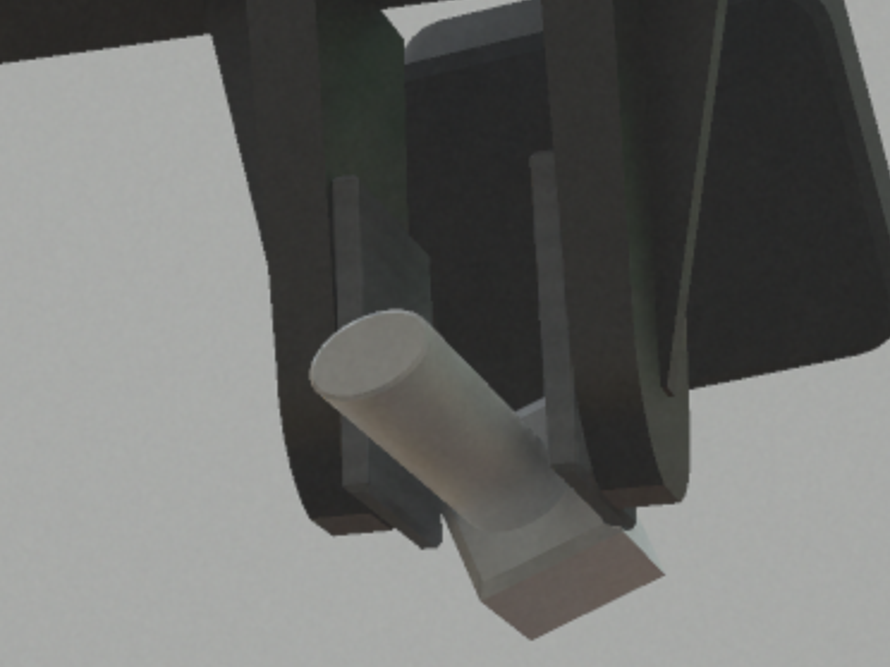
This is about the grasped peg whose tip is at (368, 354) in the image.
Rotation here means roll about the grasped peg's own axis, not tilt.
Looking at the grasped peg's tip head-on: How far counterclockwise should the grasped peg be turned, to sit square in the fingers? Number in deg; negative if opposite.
-20.9
